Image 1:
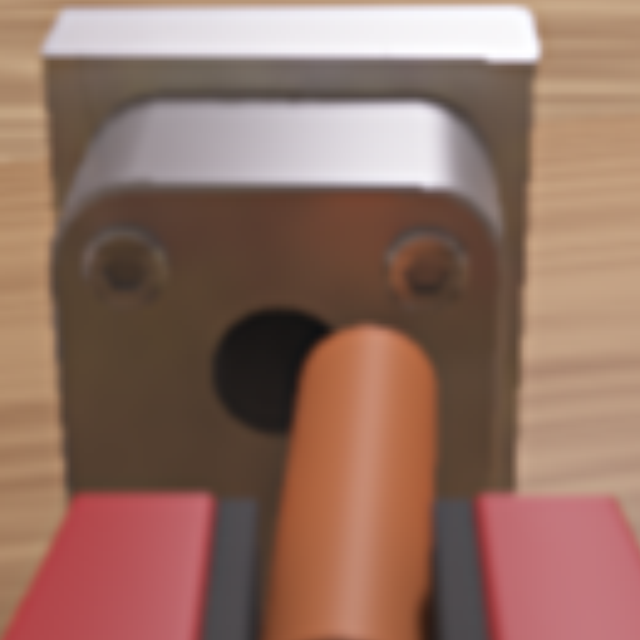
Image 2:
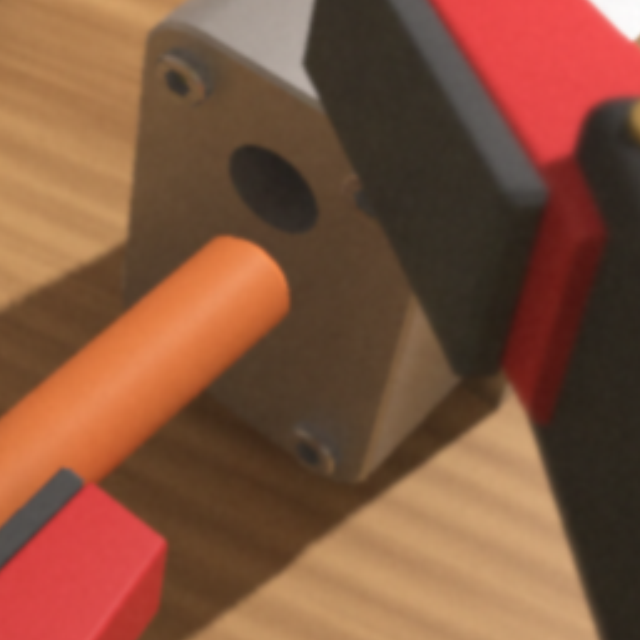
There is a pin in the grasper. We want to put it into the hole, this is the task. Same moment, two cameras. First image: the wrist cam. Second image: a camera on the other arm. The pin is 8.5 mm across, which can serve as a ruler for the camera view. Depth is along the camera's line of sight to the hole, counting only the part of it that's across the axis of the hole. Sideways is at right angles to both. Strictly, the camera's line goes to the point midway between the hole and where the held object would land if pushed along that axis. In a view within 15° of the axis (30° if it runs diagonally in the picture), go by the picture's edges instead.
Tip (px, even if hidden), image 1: (368, 385)
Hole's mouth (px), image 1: (281, 372)
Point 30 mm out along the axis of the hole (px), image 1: (257, 585)
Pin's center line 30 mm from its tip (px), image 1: (347, 621)
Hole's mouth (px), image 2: (272, 189)
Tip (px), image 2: (254, 272)
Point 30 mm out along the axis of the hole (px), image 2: (50, 389)
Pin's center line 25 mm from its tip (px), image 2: (50, 448)
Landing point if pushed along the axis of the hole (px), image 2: (336, 196)
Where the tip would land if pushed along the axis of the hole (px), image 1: (370, 316)

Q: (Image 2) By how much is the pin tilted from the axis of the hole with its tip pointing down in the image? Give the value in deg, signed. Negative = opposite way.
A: 2

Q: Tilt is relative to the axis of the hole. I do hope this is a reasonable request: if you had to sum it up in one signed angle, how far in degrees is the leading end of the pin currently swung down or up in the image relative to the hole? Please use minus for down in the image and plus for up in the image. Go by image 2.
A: -2°

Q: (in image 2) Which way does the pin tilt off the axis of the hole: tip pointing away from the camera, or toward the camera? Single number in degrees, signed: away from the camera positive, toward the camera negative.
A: 0

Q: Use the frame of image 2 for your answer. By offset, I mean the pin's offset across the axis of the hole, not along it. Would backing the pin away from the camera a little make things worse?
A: No

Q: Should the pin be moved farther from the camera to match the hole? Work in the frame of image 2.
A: Yes

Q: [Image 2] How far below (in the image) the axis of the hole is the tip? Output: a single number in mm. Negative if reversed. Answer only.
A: 4

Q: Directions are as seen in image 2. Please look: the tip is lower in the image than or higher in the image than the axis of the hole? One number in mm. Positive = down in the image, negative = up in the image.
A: 4

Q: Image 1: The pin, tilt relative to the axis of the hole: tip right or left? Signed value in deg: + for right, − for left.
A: 2
